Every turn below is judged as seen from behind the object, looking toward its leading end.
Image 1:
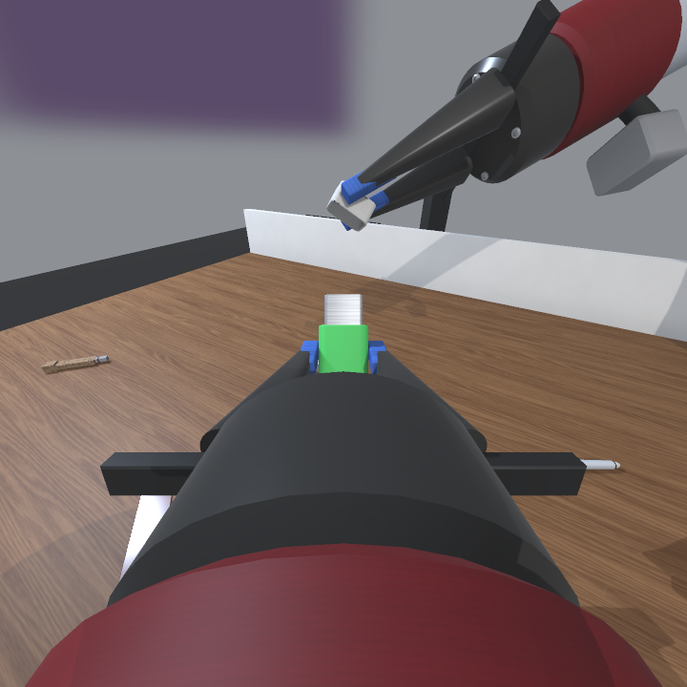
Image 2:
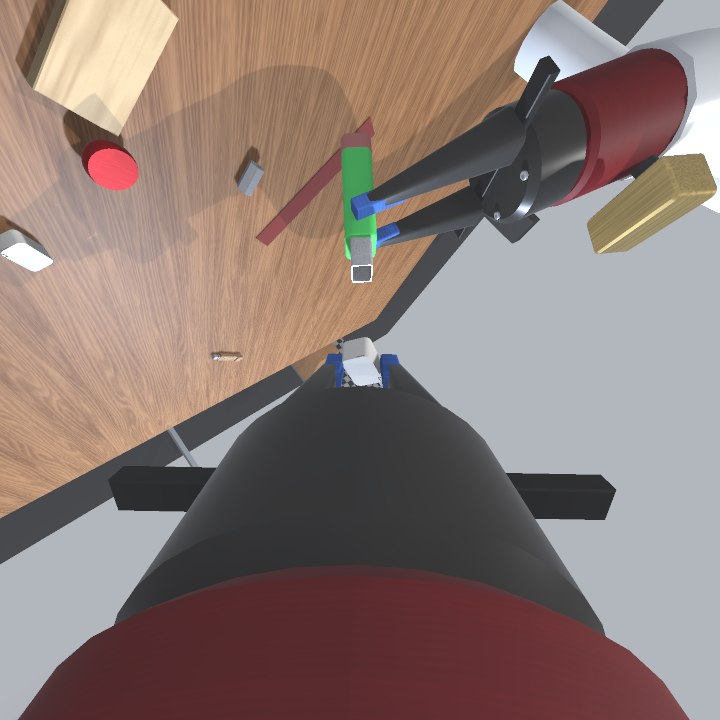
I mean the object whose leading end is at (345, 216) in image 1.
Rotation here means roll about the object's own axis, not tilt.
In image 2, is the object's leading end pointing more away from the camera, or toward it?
away
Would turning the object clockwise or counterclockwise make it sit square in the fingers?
clockwise
